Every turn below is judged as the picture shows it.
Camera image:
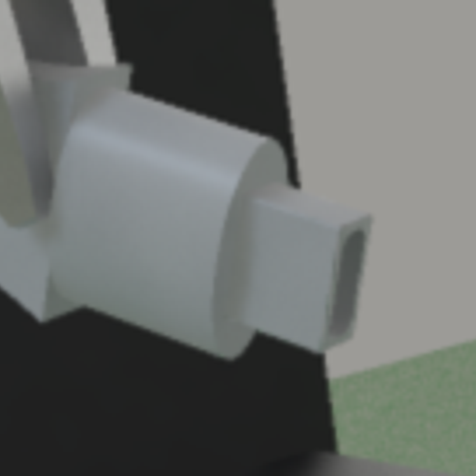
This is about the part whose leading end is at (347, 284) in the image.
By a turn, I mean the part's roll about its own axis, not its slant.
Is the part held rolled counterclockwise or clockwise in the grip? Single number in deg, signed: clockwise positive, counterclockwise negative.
5

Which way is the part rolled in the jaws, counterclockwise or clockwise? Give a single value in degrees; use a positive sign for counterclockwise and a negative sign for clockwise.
-5
